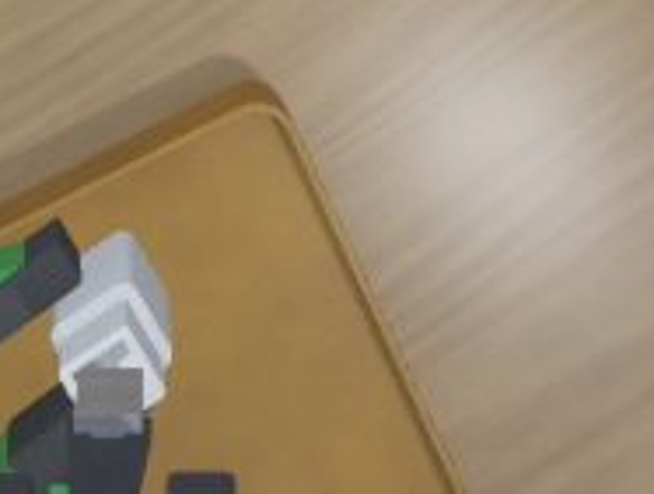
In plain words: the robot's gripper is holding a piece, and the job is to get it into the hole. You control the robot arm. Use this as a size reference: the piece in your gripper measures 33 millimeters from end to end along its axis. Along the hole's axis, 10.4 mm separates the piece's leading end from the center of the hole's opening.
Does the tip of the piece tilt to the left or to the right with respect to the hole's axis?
right

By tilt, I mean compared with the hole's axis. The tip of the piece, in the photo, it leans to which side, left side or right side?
right

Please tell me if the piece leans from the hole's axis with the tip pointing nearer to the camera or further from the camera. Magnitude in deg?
2° nearer

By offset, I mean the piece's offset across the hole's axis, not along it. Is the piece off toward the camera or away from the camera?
toward the camera

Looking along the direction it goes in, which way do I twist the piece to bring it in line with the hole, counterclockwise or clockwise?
Twist it 31° counterclockwise.

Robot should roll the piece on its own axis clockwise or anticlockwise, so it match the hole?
anticlockwise

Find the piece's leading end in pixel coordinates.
x=111, y=398

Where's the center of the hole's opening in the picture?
x=112, y=382

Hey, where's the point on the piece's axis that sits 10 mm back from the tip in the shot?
x=106, y=460

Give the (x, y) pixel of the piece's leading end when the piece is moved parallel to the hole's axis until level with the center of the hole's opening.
x=111, y=346

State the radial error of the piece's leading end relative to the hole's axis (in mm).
5.1
